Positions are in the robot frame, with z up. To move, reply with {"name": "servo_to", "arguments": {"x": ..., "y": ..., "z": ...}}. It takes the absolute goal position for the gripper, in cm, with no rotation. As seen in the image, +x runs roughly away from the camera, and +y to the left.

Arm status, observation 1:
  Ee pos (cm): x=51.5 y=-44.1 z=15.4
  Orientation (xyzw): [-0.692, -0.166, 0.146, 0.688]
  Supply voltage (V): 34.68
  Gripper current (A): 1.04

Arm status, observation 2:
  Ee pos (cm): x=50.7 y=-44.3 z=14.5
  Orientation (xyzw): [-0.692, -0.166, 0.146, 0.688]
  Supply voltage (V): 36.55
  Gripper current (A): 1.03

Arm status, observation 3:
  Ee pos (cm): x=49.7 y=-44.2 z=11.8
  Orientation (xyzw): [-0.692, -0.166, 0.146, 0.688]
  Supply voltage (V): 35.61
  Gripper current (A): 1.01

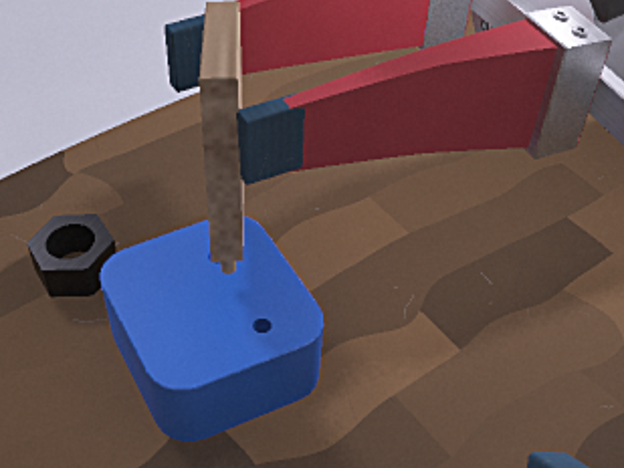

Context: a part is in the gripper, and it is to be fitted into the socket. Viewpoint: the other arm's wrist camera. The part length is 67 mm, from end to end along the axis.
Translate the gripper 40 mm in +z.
{"name": "servo_to", "arguments": {"x": 49.7, "y": -44.2, "z": 15.8}}
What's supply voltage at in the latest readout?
35.61 V
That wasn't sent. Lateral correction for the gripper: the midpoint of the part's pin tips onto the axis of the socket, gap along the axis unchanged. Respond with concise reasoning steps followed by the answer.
Now at x=49.7 y=-44.2 z=11.8
Move by x=-1.8 y=-0.3 z=0.0
x: 49.7 - 1.8 = 47.9
y: -44.2 - 0.3 = -44.5
z: 11.8 + 0.0 = 11.8
Answer: {"name": "servo_to", "arguments": {"x": 47.9, "y": -44.5, "z": 11.8}}
